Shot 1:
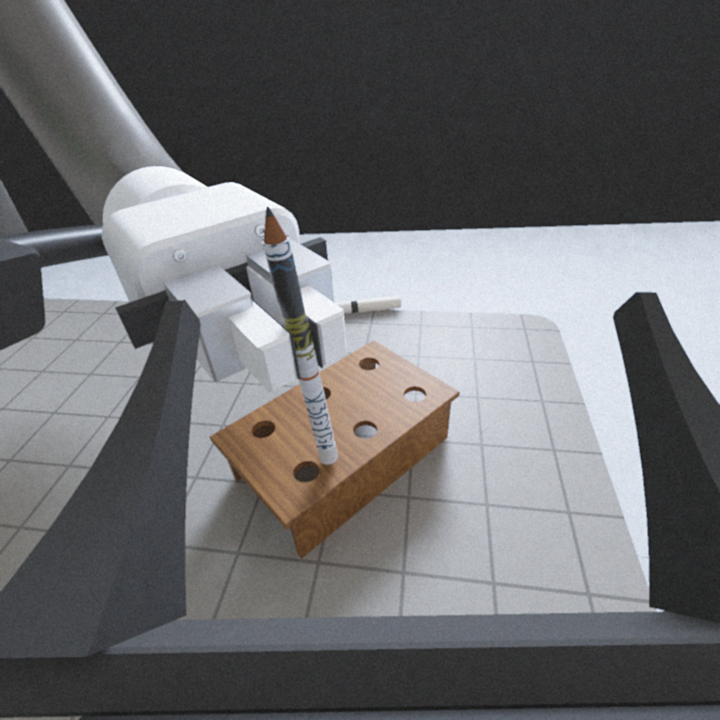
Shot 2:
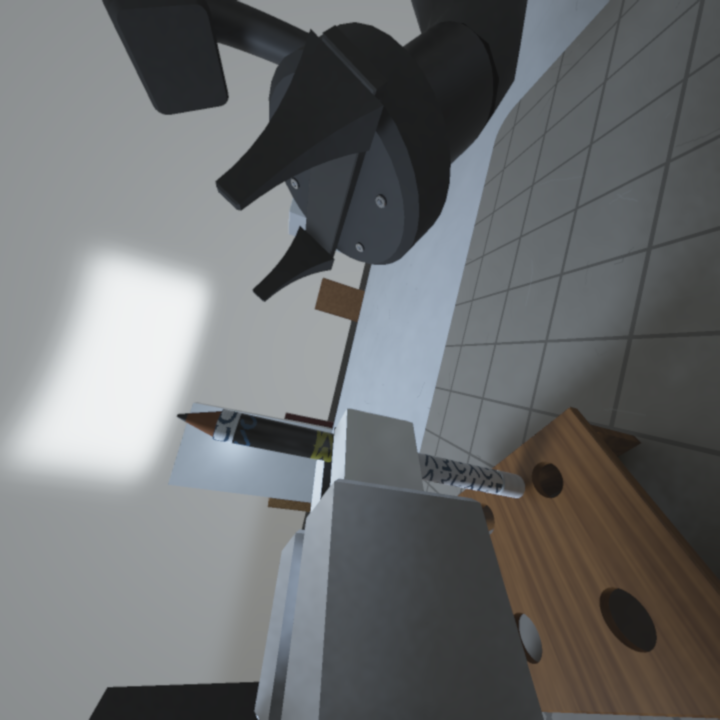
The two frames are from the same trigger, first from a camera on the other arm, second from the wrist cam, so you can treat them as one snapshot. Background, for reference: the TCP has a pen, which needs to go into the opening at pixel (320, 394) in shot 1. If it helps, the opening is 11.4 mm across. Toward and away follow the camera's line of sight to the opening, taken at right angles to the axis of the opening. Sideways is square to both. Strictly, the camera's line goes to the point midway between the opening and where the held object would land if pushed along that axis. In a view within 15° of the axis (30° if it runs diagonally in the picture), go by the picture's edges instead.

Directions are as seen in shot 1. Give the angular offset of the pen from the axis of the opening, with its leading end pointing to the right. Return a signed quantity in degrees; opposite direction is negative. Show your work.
Leading end at [329, 458]
50 mm back along its center line: [308, 373]
If it were straight, that would be at [315, 369]
The difference has a component of 8.0 px to the left
At about 2.78 px/mm, that's 8.0 / 2.78 = 2.9 mm
Its back end leans asin(2.9 / 50) = 3° that way, so its leading end points to the right
=> 3
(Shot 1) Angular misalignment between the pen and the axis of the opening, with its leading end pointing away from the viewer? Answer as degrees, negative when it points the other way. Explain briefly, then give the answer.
Leading end at [329, 458]
50 mm back along its center line: [308, 373]
If it were straight, that would be at [315, 369]
The difference has a component of 2.3 px toward the viewer
At about 1.76 px/mm, that's 2.3 / 1.76 = 1.3 mm
Its back end leans asin(1.3 / 50) = 1° that way, so its leading end points away from the viewer
=> 1
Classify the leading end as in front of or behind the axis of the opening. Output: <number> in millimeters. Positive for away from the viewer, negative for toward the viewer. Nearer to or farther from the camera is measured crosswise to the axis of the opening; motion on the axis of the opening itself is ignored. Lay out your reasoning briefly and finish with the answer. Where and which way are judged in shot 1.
Shot 1: leading end at [329, 458], opening at [320, 394]
Shot 2: leading end at [517, 486], opening at [525, 637]
Let g be the gap along the axis, d the offset away from shot 1's camera, and s the offset to the right in shot 1
s ≈ -0.3 mm
In shot 1 it looks -28.0 mm out along the axis: 0.74 g + 0.68 d = -28.0
In shot 2 it looks -38.5 mm across the axis (down is positive): 0.89 d - 0.45 s = -38.5
Solving: g = 2.1 mm, d = -43.4 mm
=> -43.4
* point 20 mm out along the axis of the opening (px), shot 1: [315, 363]
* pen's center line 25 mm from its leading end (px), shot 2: [461, 474]
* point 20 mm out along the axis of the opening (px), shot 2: [471, 636]
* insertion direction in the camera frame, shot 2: [0.94, 0.25, 0.24]
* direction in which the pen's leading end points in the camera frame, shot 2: [0.91, 0.29, 0.29]
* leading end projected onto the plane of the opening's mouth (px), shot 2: [520, 486]
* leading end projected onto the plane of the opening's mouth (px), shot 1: [329, 460]
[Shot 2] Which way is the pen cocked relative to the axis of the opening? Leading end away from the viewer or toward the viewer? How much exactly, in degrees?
4° away
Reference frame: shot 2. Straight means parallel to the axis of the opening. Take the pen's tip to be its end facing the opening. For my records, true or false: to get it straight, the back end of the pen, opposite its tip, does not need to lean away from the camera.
False
